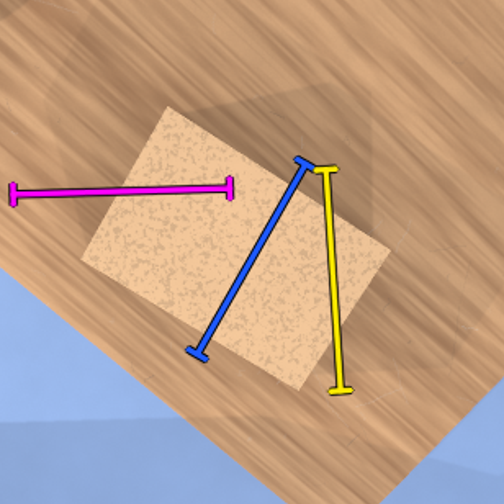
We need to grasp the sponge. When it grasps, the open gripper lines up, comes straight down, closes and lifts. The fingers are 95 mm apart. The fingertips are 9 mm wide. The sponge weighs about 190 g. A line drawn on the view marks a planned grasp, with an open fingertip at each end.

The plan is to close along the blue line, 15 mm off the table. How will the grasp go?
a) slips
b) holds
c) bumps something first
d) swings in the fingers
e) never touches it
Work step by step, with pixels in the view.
Open fingertips: (197, 354) and (305, 164)
Way in: clear.
The fingers overlap it by 16 mm from their tips.
Width at the pads: 70 mm
Once gripped, the pads press on it head-on.
Weight: about 190 g
Center of mass: (233, 252), 8 mm horizontally from the middle of where it's gripped
The pads can hold that.
Answer: b
